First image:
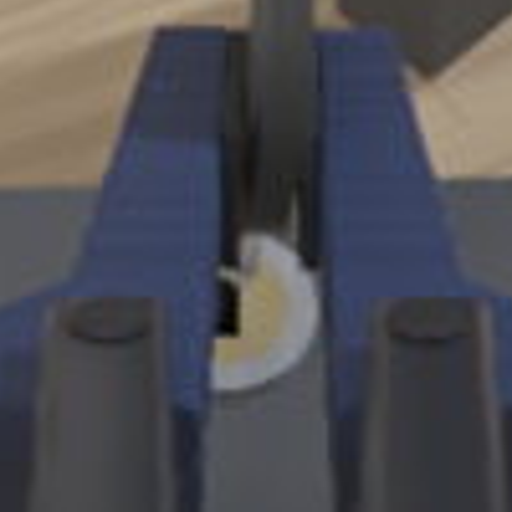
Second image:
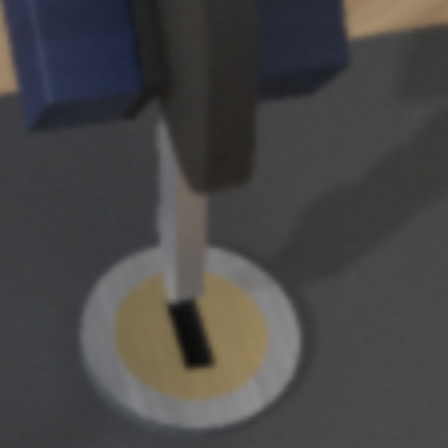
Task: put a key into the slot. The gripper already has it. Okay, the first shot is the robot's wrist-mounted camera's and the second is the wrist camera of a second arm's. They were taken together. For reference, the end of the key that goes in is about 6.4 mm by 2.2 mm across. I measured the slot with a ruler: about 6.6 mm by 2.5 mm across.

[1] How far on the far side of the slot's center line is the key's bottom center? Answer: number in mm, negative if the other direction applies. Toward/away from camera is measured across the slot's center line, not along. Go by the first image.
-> -0.5
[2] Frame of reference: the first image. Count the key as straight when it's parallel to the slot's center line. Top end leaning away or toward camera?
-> toward
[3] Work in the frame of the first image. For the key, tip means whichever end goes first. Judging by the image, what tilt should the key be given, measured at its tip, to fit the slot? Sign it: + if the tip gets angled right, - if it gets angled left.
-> 4.8°
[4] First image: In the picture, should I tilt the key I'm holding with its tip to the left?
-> No
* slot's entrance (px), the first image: [228, 306]
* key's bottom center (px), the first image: [241, 274]
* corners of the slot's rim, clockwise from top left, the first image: [215, 277], [240, 276], [241, 336], [215, 337]
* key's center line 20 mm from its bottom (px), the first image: [260, 152]
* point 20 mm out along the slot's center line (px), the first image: [226, 175]
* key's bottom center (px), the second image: [180, 290]
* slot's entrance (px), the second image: [190, 334]
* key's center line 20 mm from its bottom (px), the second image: [181, 120]
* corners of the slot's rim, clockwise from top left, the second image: [164, 302], [195, 297], [216, 366], [185, 371]
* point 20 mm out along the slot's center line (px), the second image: [220, 185]
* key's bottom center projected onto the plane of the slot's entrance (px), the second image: [172, 331]
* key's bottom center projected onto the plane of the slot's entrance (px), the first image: [241, 310]
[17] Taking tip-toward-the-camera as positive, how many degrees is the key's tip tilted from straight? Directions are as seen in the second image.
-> 2.2 degrees
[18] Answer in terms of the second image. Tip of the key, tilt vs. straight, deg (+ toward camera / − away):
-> 2.2°
